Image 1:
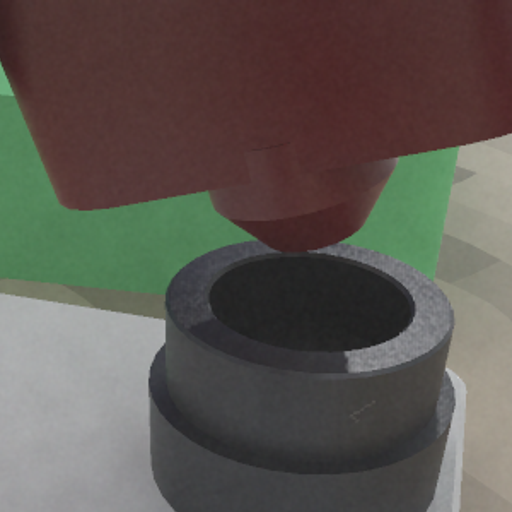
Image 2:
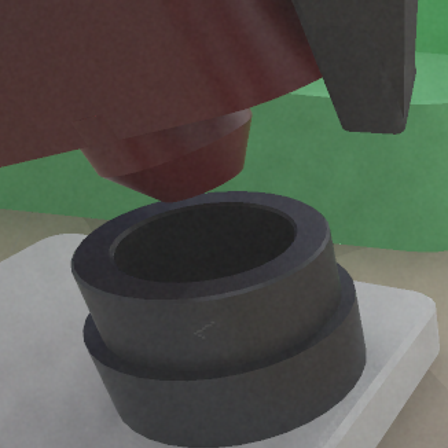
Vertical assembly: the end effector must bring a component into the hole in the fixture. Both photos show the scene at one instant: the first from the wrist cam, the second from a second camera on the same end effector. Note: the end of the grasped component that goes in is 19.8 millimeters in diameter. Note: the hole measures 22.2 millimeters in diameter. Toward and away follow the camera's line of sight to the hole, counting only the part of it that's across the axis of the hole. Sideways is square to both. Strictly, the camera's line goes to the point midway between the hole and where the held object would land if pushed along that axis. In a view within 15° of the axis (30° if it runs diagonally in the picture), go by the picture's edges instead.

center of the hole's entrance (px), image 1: (310, 297)
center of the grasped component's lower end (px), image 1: (315, 227)
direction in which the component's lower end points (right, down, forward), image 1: [0.25, 0.77, 0.59]
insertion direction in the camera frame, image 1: [-0.06, 0.79, 0.61]
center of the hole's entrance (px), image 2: (207, 238)
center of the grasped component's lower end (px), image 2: (203, 182)
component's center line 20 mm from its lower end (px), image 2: (103, 24)
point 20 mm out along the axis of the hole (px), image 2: (159, 86)
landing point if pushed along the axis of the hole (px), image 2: (216, 228)
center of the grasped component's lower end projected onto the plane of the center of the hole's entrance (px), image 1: (310, 284)
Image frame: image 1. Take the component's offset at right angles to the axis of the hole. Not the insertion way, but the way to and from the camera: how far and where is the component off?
3 mm too far from the camera
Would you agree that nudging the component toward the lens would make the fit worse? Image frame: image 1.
No
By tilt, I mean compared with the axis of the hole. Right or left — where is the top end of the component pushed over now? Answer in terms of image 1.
It is pushed over to the left.
